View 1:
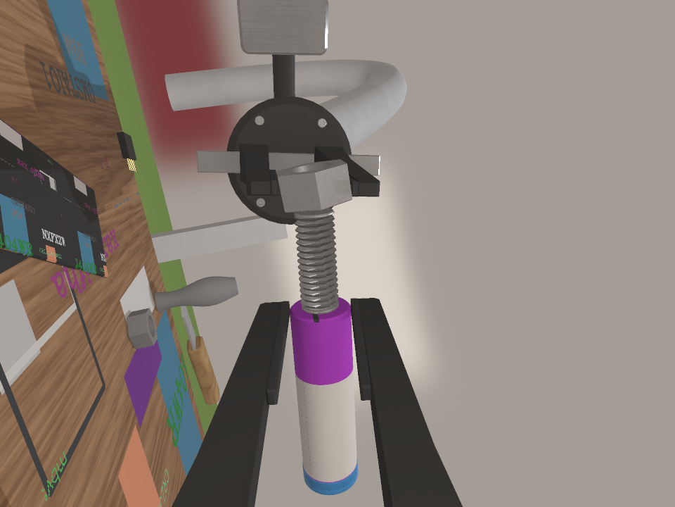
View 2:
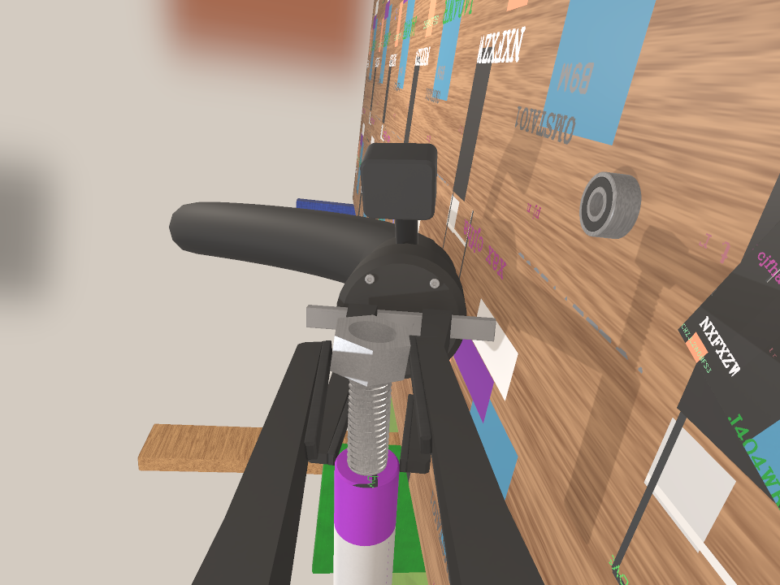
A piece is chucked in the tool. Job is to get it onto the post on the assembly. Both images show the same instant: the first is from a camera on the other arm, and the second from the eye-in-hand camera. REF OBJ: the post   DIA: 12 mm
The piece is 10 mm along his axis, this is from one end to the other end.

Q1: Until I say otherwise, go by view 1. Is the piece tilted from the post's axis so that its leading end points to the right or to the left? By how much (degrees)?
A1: 6 degrees right
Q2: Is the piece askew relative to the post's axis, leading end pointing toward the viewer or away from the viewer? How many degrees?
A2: 1 degree away
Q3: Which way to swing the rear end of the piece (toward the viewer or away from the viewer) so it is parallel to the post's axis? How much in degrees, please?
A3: 1 degree away
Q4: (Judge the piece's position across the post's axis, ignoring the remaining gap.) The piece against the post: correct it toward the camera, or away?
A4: toward the camera
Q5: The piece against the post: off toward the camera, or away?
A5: away
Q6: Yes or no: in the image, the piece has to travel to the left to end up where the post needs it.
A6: Yes
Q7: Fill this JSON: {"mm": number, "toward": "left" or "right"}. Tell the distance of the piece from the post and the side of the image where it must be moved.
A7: {"mm": 1.0, "toward": "left"}
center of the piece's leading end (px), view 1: (316, 202)
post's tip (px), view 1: (314, 210)
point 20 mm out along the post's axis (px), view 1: (309, 139)
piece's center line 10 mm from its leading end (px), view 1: (310, 168)
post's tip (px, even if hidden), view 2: (370, 371)
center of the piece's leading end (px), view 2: (367, 365)
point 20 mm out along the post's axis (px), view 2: (373, 303)
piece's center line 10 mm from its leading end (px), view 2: (372, 332)
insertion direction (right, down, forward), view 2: [-0.05, 0.93, 0.36]
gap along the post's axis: 0.0022 m
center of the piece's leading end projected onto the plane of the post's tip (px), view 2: (366, 373)
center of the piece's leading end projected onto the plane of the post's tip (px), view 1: (317, 210)
